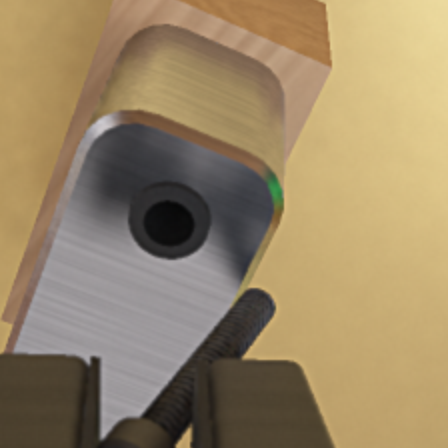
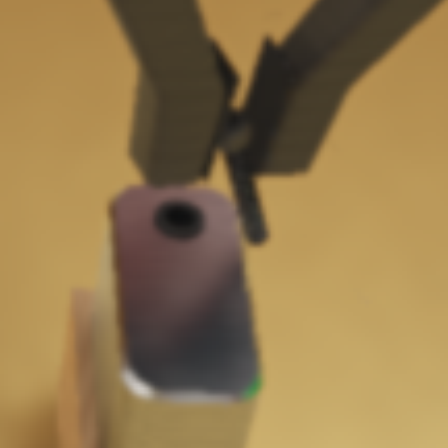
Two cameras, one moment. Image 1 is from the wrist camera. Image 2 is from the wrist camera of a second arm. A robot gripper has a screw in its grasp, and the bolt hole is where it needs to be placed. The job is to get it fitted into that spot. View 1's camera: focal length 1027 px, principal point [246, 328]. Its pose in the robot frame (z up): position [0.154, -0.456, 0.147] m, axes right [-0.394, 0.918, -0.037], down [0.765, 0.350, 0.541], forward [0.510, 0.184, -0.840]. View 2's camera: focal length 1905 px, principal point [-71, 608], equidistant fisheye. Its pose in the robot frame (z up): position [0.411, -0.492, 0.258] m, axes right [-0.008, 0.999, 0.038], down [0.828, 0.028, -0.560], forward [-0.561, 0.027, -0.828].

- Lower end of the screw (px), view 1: [258, 303]
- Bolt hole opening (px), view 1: [169, 223]
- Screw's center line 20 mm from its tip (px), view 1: [170, 414]
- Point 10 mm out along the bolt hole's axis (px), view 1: [157, 274]
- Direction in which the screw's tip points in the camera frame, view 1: [0.39, -0.49, 0.78]
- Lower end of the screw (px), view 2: [257, 236]
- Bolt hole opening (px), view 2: [180, 217]
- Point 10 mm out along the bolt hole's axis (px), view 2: [188, 169]
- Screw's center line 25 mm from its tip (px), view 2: [230, 135]
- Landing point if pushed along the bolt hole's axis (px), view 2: [256, 240]
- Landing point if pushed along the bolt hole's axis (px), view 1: [258, 300]
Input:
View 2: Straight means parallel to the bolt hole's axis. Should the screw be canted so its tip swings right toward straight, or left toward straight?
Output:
Left
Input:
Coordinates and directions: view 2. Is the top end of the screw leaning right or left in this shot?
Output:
Left.
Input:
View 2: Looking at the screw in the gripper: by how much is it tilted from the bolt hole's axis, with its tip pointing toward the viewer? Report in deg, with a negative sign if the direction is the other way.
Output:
-13
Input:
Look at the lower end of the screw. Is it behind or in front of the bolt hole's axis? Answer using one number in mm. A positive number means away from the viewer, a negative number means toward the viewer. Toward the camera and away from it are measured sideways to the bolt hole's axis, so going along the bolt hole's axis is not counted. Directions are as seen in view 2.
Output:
-1.5
